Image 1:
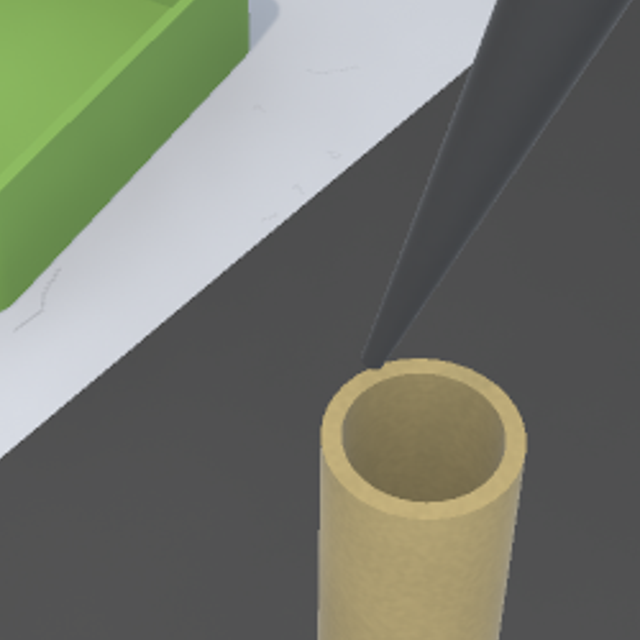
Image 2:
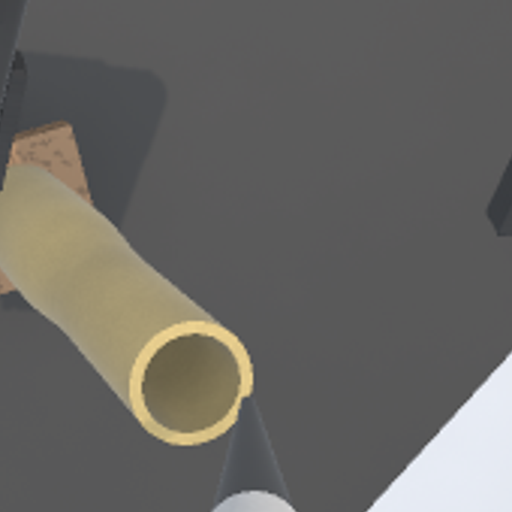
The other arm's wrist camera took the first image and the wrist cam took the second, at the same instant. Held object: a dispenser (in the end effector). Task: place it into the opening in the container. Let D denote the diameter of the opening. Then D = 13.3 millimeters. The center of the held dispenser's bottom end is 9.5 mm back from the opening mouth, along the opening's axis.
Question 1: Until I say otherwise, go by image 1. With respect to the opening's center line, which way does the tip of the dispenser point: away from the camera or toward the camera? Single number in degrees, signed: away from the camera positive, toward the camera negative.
-2
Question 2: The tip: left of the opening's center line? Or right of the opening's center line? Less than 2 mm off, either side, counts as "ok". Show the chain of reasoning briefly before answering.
Tip at x=372, y=361, opening at x=423, y=435
Gap along the axis ≈ 9.5 mm
Pushed straight in, it lands at x=368, y=439
Its miss has a component of 54.7 px left
Scale that way ≈ 12.45 px/mm
Offset = 54.7 / 12.45 = 4.4 mm
Answer: left
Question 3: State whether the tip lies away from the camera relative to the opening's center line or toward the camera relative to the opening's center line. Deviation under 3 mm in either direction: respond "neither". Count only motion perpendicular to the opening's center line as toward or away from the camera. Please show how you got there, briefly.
Image 1: tip at x=372, y=361, opening at x=423, y=435
Image 2: tip at x=247, y=402, opening at x=191, y=383
Let g be the gap along the axis, d the offset away from image 1's camera, and s the offset to the right in image 1
s ≈ -4.4 mm
In image 1 it looks 5.3 mm out along the axis: 0.63 g + 0.77 d + 0.02 s = 5.3
In image 2 it looks -3.3 mm across the axis (down is positive): 0.8 d + 0.6 s = -3.3
Solving: g = 9.6 mm, d = -0.8 mm
Answer: neither
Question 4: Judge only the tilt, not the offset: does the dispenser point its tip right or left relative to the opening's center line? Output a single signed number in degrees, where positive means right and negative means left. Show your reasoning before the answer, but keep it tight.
Tip at x=372, y=361
30 mm back along its center line: x=525, y=66
If it were straight, that would be at x=386, y=51
The difference has a component of 140.5 px right
At about 15.41 px/mm, that's 140.5 / 15.41 = 9.1 mm
Its tail end leans asin(9.1 / 30) = 18° that way, so its tip points left
Answer: -18
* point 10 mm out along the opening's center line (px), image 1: x=430, y=352
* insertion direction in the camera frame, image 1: [-0.03, 0.73, 0.68]
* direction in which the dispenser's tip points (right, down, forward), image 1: [-0.33, 0.70, 0.63]
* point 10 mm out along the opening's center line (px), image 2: x=214, y=406
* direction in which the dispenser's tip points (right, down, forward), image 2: [0.01, -0.27, 0.96]
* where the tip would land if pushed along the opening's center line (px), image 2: x=224, y=380
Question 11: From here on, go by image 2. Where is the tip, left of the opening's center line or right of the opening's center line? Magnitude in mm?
right, 4.5 mm
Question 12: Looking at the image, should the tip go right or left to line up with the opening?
left
